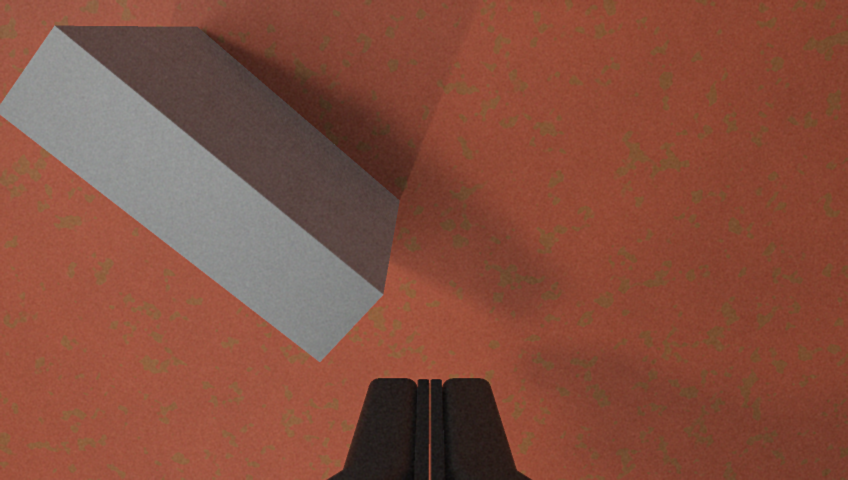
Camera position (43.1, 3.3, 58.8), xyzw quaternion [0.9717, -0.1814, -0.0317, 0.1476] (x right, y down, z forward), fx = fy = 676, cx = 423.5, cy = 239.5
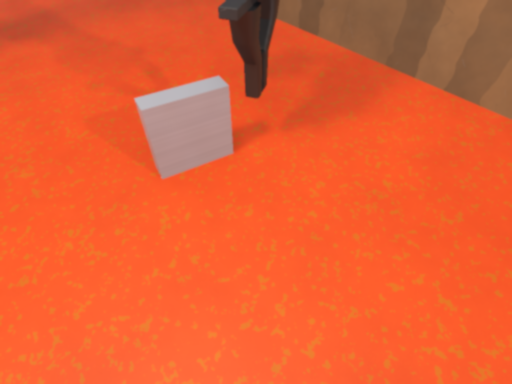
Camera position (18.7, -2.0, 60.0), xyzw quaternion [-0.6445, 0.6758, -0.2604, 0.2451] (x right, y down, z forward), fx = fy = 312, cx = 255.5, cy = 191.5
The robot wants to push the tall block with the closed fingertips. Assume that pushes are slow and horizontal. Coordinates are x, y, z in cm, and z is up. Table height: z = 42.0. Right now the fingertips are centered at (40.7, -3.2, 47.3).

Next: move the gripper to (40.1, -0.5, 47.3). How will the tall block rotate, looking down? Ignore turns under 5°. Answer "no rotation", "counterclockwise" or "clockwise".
no rotation

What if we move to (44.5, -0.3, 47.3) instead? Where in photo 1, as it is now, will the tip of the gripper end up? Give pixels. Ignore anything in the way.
(577, 196)

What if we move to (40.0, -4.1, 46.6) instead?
(416, 434)

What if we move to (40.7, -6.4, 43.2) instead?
(473, 422)

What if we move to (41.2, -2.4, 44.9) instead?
(439, 310)
